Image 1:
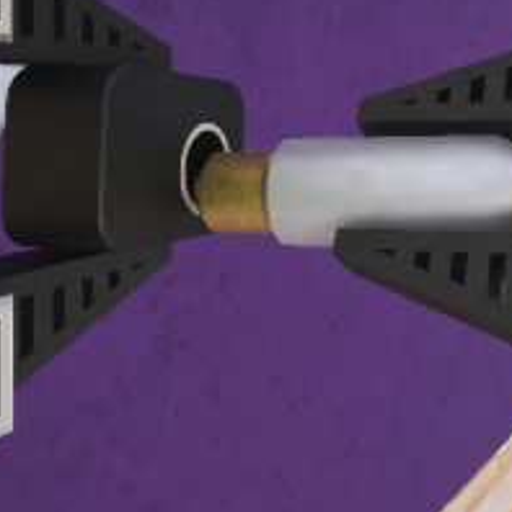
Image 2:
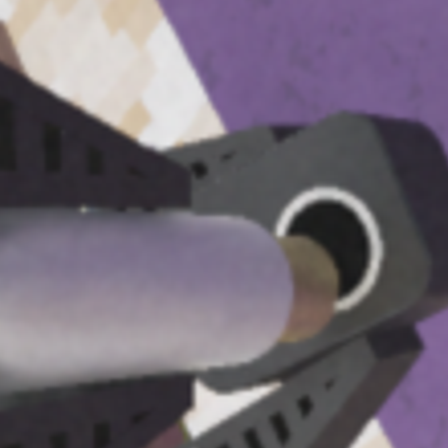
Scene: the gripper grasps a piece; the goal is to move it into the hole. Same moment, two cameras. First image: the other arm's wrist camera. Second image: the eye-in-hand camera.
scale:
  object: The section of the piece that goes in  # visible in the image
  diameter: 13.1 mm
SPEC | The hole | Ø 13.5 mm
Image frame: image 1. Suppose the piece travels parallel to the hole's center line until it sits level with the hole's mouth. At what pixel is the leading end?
[194, 191]
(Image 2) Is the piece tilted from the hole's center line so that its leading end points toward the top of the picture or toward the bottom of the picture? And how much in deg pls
Down, 2 degrees
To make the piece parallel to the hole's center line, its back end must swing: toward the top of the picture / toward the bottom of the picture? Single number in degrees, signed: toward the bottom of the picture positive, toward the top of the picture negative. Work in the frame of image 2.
2
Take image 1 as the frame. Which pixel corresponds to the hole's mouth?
[206, 169]
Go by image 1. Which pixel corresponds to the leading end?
[209, 191]
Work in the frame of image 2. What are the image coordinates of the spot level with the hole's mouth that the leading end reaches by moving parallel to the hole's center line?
[315, 286]
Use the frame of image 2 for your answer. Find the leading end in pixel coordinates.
[302, 288]
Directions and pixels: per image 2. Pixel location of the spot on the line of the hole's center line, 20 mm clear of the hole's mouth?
[221, 255]
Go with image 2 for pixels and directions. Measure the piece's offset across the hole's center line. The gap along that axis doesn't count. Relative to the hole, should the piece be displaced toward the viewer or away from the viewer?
Toward the viewer
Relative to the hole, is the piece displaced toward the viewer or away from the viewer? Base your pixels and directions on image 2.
Away from the viewer
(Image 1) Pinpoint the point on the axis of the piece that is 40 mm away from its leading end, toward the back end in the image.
[449, 190]
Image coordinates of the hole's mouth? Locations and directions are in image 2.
[326, 250]
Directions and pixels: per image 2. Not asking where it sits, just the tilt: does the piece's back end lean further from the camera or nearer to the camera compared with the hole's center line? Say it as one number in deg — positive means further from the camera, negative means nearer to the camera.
-1
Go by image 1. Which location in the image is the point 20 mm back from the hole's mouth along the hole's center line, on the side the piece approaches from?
[317, 172]
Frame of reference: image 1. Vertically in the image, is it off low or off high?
Low
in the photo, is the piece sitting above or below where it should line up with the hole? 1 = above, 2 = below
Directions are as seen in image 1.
2
